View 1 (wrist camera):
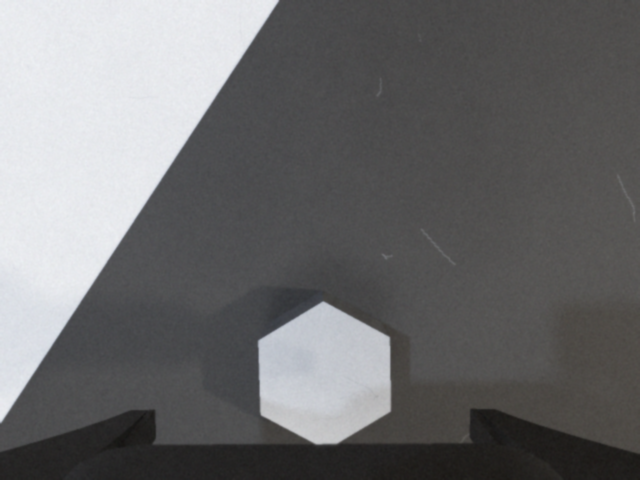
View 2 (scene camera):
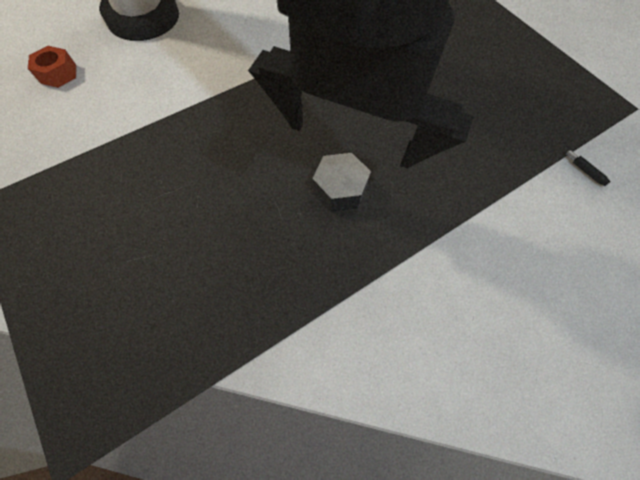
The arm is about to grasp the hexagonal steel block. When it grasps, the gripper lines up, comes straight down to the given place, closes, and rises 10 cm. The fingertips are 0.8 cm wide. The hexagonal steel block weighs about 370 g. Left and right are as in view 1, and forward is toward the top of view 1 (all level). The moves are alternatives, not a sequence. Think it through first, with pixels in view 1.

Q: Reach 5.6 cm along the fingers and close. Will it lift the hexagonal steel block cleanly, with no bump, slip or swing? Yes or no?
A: Open fingertips: (200, 362) and (425, 362)
Their height above the table: 1.6 cm
Way in: clear.
The fingers overlap it by 0.9 cm from their tips.
Width at the pads: 4.7 cm
Once gripped, the pads press on it head-on.
Weight: about 370 g
Center of mass: (324, 365), 0.2 cm horizontally from the middle of where it's gripped
The pads can hold that.
Answer: Yes

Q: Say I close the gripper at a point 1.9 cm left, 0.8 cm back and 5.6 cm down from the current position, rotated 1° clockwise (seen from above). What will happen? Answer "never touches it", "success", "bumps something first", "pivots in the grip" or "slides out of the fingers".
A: Open fingertips: (151, 382) and (376, 383)
Their height above the table: 1.6 cm
Way in: a finger hits the hexagonal steel block at (380, 382).
Answer: bumps something first

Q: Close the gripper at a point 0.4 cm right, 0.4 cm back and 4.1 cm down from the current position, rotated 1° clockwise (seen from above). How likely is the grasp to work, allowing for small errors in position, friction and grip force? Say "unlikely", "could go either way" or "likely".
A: Open fingertips: (201, 384) and (444, 386)
Their height above the table: 3.0 cm
Way in: clear.
Between the pads: nothing. They close 0.5 cm short of it.
Answer: unlikely

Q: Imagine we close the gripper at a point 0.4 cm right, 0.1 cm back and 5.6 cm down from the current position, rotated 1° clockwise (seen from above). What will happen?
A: Open fingertips: (211, 364) and (435, 365)
Their height above the table: 1.5 cm
Way in: clear.
The fingers overlap it by 1.0 cm from their tips.
Width at the pads: 4.6 cm
Once gripped, the pads press on it head-on.
Weight: about 370 g
Center of mass: (324, 365), 0.1 cm horizontally from the middle of where it's gripped
The pads can hold that.
Answer: It's held firmly, and lifts cleanly.

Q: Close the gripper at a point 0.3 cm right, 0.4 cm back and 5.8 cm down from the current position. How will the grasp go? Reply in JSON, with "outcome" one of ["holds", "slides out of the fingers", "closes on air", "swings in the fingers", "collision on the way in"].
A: Open fingertips: (210, 370) and (433, 370)
Their height above the table: 1.4 cm
Way in: clear.
The fingers overlap it by 1.1 cm from their tips.
Width at the pads: 4.6 cm
Once gripped, the pads press on it head-on.
Weight: about 370 g
Center of mass: (324, 365), 0.1 cm horizontally from the middle of where it's gripped
The pads can hold that.
Answer: {"outcome": "holds"}
